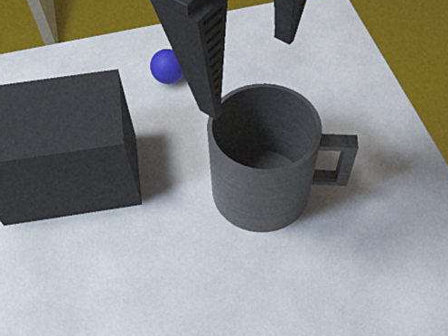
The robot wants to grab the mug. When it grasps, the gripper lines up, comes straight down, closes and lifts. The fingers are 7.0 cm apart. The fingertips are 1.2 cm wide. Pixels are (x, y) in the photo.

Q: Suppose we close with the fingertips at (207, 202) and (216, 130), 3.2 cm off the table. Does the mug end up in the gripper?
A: No
